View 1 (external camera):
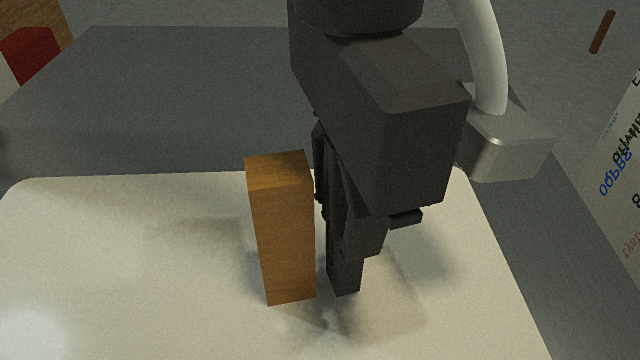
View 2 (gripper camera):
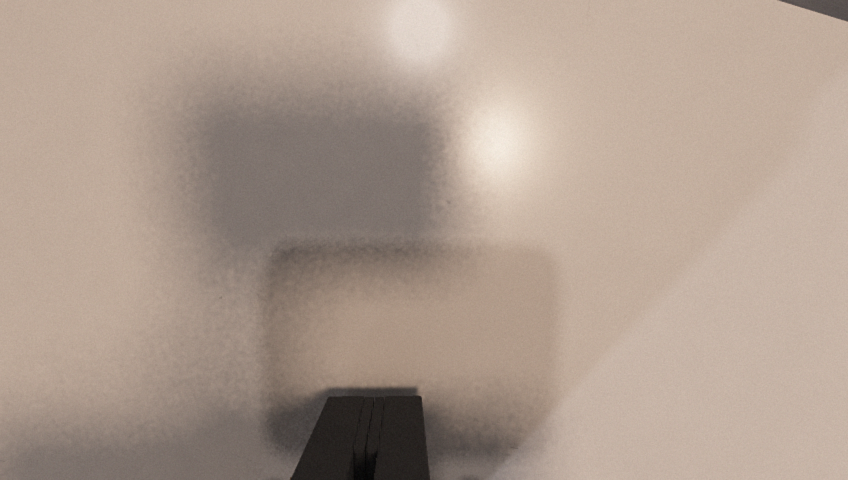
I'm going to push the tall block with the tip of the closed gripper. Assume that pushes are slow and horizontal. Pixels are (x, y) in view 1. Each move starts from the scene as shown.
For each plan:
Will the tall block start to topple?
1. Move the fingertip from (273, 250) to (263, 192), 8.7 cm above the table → Yes.
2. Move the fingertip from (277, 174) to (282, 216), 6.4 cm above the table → Yes.
